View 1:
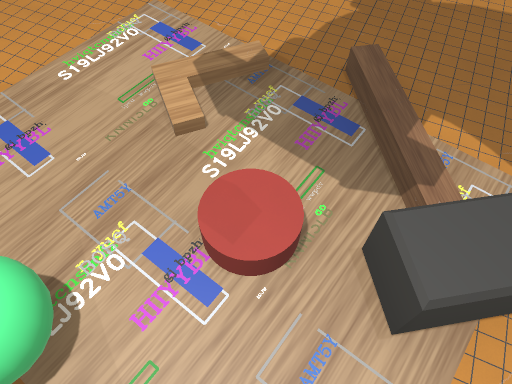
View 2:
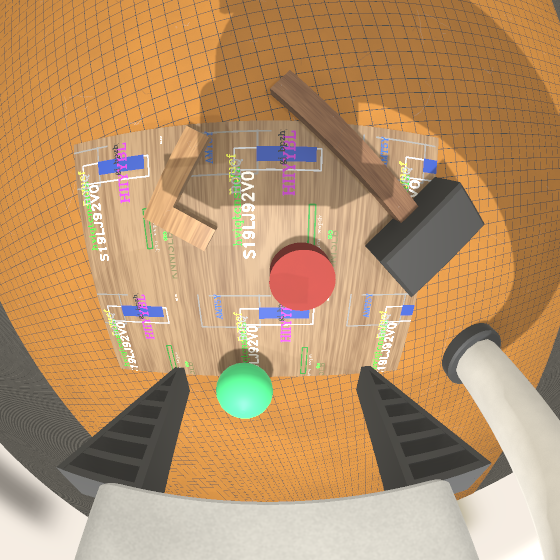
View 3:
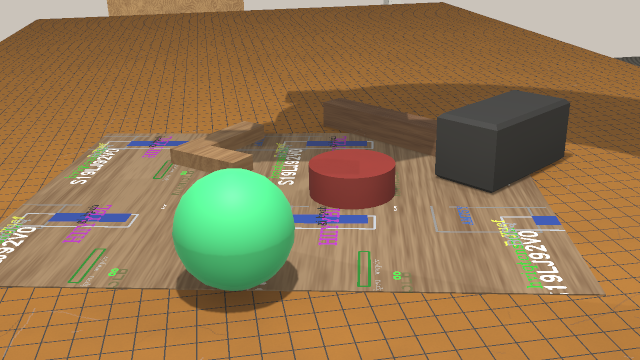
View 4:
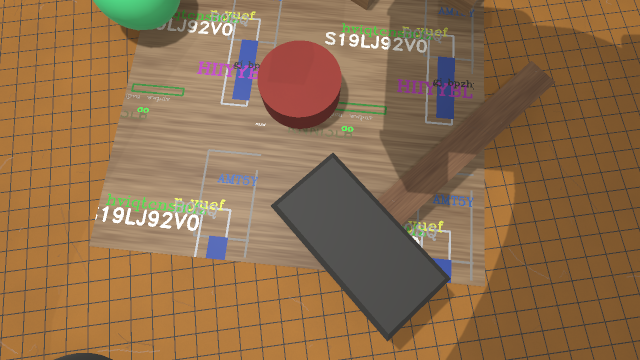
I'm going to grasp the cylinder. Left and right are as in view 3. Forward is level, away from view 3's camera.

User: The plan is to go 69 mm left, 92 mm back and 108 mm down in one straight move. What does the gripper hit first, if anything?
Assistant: Nothing
